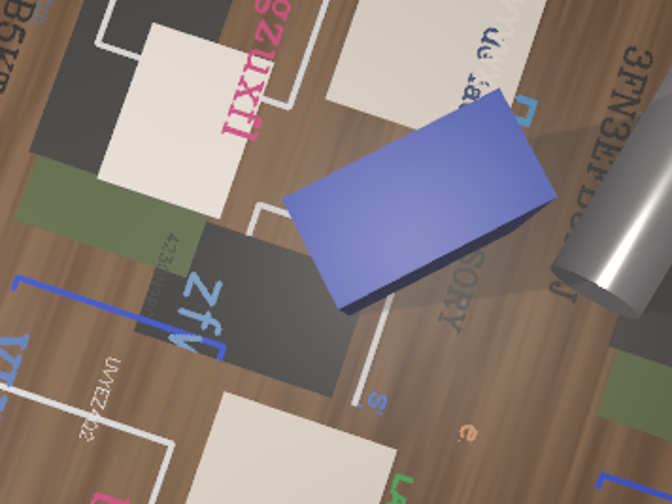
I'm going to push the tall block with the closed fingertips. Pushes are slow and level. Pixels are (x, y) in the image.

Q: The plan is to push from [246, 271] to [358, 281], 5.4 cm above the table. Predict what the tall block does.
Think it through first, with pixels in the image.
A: In the image, it goes mostly right.
The center of mass is at [414, 217]. Projected to the push's height, it's at [416, 208].
The push's line passes below the center of mass.
Pushing right, below the center of mass, turns it counterclockwise.
Answer: It slides, and turns counterclockwise by about 15° (seen from above).
